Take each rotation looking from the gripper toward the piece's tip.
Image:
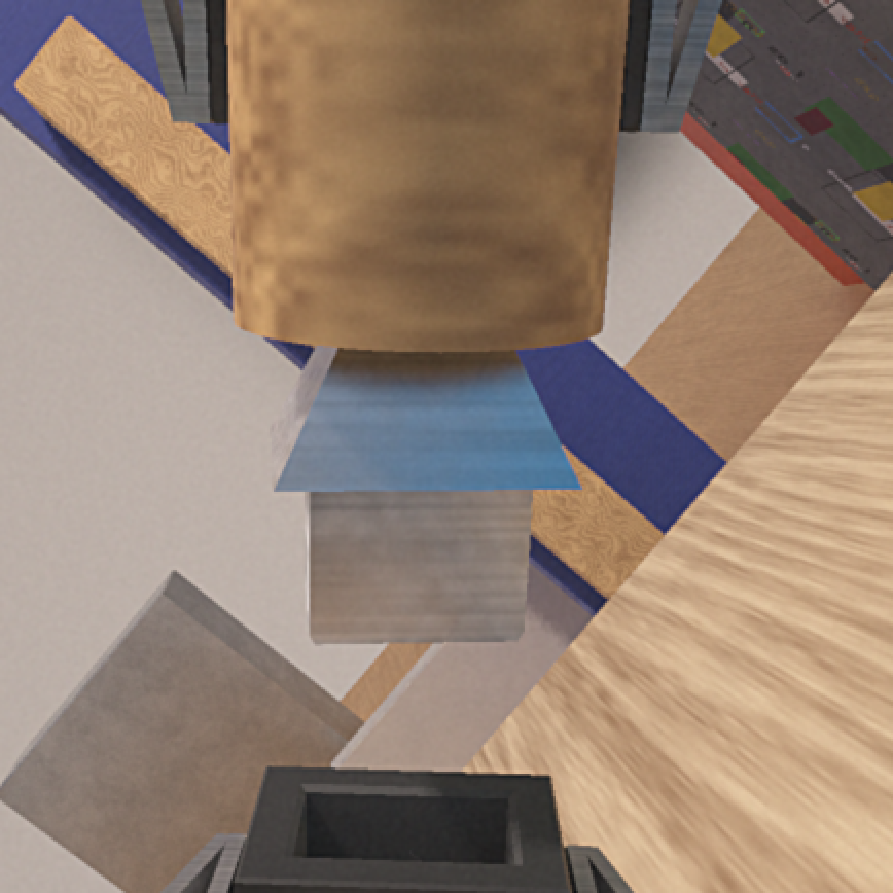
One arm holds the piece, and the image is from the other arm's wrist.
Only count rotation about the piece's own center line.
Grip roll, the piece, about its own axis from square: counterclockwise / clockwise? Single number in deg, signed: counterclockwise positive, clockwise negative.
8
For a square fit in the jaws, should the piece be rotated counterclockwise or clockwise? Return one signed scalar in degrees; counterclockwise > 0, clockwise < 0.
-8
